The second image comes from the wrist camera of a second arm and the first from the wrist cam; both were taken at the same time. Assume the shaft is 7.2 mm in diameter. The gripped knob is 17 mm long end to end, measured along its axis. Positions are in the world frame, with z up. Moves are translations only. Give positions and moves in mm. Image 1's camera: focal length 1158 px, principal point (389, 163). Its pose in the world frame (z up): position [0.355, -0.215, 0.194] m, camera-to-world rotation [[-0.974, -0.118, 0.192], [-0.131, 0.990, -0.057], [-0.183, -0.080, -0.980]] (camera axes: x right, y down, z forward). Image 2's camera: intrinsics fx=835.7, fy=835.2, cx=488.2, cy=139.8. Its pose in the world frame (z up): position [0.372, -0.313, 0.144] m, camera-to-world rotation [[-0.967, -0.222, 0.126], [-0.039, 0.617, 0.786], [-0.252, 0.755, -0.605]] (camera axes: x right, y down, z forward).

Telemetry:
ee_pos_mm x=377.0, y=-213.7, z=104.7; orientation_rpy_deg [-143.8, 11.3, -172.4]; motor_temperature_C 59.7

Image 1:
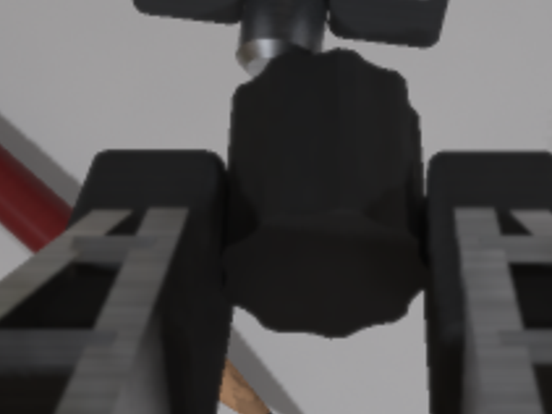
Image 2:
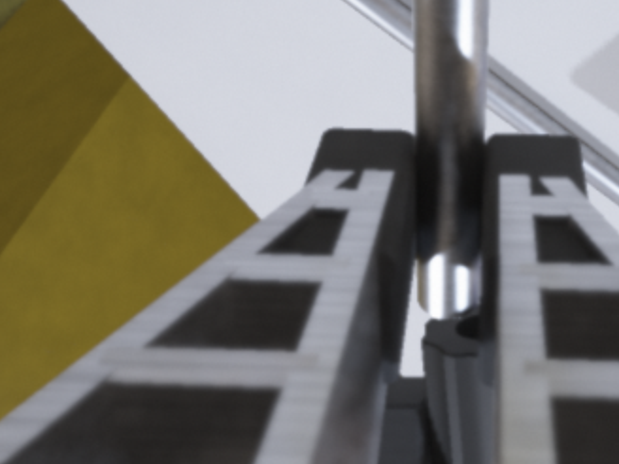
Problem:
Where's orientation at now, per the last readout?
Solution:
[-143.8, 11.3, -172.4]

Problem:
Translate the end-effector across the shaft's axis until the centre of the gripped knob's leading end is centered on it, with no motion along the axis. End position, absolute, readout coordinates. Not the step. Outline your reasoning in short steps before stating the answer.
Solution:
Now at x=377.0, y=-213.7, z=104.7
Move by x=4.3, y=0.0, z=1.2
x: 377.0 + 4.3 = 381.3
y: -213.7 + 0.0 = -213.7
z: 104.7 + 1.2 = 105.9
Final answer: x=381.3, y=-213.7, z=105.9

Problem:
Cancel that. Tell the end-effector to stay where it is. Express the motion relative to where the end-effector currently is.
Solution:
x=0.0, y=0.0, z=0.0
